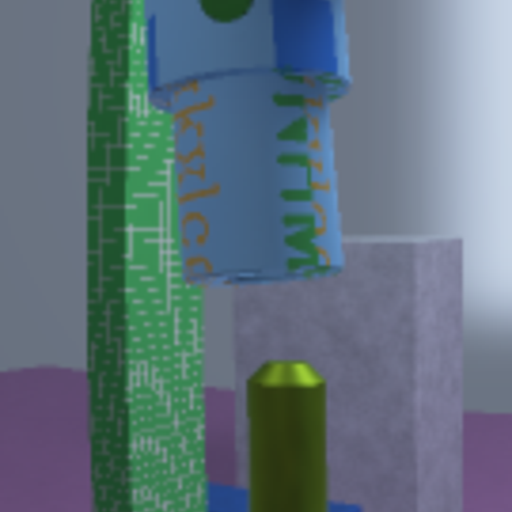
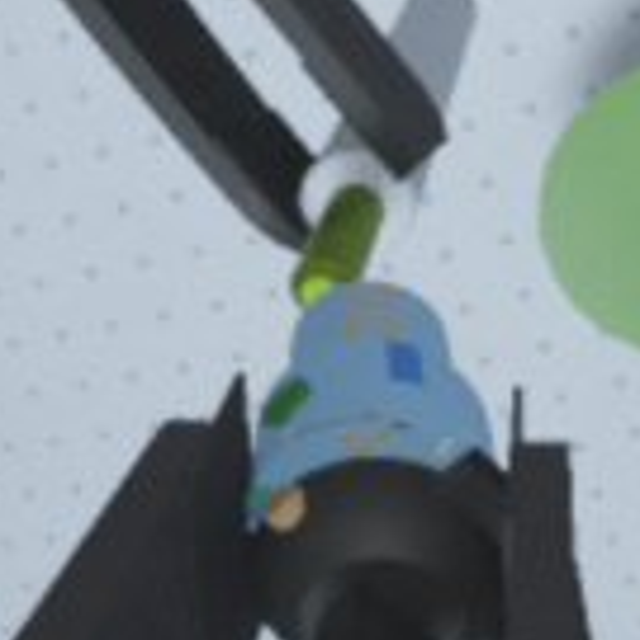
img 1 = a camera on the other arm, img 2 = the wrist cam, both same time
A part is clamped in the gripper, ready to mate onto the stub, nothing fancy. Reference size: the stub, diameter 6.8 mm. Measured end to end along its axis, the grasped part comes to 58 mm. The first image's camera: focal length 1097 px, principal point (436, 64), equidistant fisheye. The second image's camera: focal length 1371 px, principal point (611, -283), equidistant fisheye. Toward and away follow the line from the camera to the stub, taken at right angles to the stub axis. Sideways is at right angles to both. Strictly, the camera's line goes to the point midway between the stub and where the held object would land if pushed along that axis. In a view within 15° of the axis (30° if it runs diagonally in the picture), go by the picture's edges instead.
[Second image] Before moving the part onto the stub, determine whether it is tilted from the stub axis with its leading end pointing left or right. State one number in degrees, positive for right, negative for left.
-8
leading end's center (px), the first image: (263, 278)
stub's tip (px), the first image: (286, 361)
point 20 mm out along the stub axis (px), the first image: (288, 129)
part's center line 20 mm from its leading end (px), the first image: (247, 66)
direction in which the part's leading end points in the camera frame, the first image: [0.11, 0.96, -0.25]
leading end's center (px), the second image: (370, 348)
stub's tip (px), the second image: (320, 294)
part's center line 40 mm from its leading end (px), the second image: (381, 602)
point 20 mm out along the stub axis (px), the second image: (280, 388)
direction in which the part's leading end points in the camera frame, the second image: [-0.18, 0.00, 0.98]
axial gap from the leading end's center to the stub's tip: 7.0 mm
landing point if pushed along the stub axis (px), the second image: (379, 317)
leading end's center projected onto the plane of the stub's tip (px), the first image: (263, 354)
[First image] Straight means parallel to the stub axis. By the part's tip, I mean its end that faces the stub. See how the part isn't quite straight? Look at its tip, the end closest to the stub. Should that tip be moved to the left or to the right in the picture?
Left
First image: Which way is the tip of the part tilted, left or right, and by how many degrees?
Right, 5 degrees
